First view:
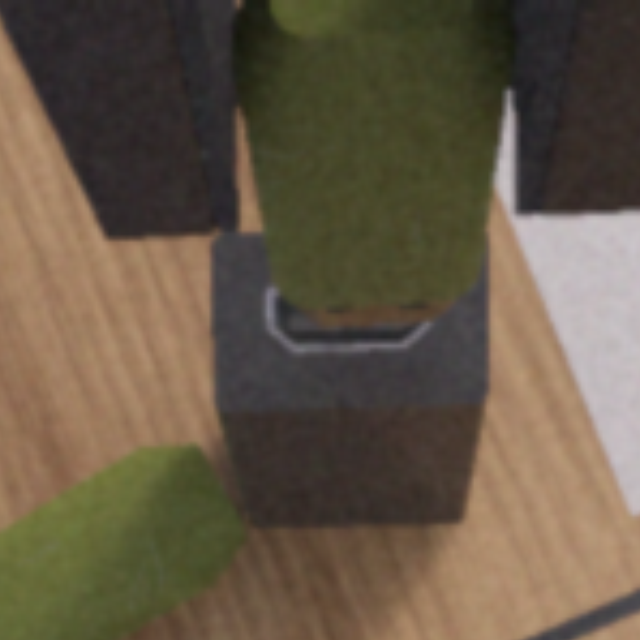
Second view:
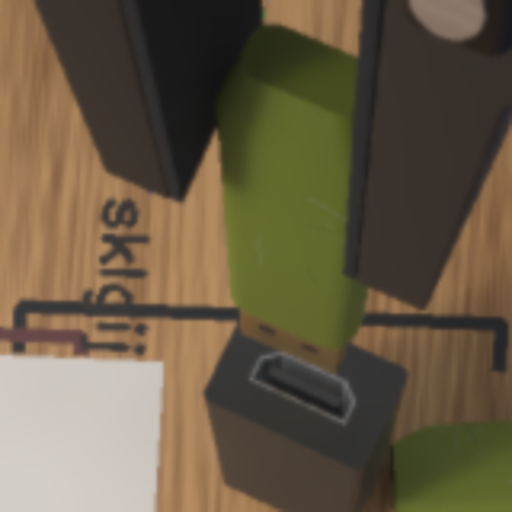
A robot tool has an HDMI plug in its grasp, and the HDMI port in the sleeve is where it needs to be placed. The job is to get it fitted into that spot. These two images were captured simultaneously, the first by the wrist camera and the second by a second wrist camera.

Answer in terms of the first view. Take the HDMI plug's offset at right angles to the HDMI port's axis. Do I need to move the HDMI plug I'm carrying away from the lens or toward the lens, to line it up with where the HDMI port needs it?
I need to move it away from the lens.

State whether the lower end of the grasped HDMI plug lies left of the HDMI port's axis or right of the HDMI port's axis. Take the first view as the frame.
Right

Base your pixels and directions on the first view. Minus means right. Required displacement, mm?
2 mm

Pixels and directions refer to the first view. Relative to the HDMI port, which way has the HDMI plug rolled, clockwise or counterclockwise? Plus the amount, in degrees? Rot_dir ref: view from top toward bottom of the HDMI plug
0.9° counterclockwise

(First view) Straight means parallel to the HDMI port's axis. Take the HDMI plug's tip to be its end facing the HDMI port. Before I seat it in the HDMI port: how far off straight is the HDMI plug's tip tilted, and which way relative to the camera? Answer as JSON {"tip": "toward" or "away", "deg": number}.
{"tip": "away", "deg": 2.9}

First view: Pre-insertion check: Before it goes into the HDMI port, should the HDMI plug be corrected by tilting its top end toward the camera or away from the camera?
Its top end should be tilted 2.9° away from the camera.
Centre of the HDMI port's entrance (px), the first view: [349, 318]
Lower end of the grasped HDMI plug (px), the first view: [376, 299]
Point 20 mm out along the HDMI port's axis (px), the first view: [343, 208]
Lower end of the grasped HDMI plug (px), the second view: [295, 340]
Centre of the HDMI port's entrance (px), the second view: [305, 384]
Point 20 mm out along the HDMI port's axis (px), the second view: [307, 314]
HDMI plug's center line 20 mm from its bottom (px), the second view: [299, 250]
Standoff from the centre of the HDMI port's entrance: 8 mm
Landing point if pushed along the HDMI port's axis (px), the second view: [294, 366]
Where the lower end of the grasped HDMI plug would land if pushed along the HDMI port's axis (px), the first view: [376, 336]

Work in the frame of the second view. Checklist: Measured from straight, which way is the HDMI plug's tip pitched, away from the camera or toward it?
The tip is pitched 2.6° toward the camera.

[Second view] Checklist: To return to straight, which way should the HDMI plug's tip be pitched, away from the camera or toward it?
The tip should be pitched 2.6° away from the camera.
